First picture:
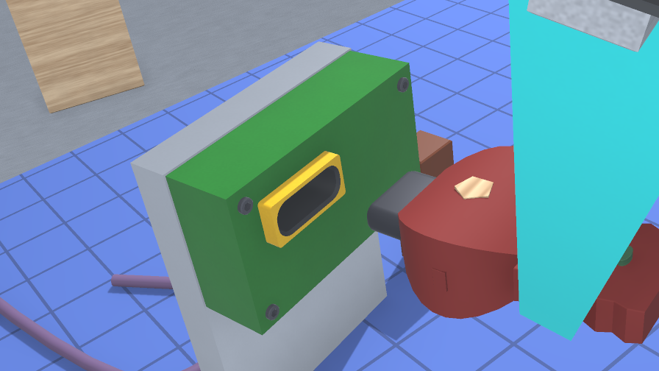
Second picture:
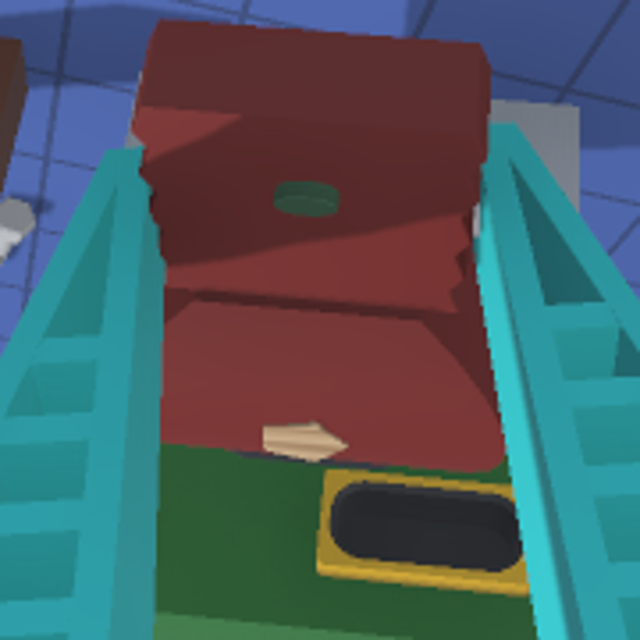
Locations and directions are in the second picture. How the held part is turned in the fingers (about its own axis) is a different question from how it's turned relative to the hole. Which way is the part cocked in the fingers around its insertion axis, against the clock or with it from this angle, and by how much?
With the clock, 8.9°
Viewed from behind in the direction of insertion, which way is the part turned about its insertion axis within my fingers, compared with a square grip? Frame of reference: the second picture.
Clockwise
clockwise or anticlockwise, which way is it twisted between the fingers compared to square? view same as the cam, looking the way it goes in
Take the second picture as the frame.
clockwise
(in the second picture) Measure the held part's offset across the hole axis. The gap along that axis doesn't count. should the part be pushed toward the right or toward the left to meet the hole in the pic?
toward the right
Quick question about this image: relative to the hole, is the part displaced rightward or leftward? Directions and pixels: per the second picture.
It's displaced leftward.
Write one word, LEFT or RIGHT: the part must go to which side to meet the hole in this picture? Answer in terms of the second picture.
RIGHT
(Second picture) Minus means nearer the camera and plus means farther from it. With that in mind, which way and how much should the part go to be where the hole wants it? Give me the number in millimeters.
-5.1 mm
